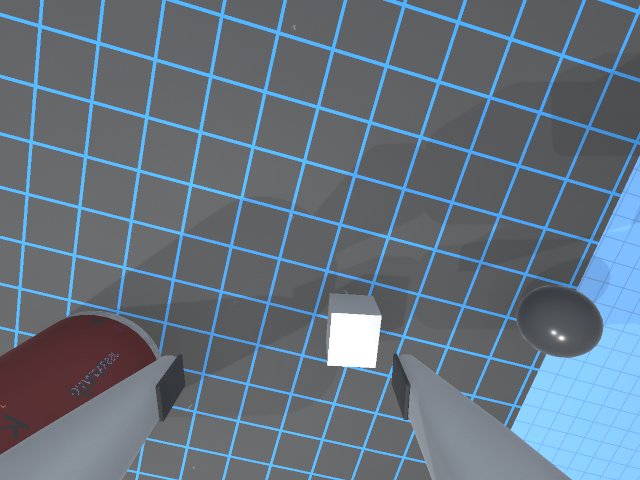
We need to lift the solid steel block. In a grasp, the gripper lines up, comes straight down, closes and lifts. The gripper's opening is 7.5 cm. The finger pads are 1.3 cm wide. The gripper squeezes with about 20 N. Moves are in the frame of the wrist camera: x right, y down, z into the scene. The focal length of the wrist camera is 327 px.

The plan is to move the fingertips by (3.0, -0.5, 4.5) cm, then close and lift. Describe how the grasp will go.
It's held firmly, and lifts cleanly.

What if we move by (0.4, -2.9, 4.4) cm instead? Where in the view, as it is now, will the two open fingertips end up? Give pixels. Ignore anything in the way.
(228, 276) and (380, 276)
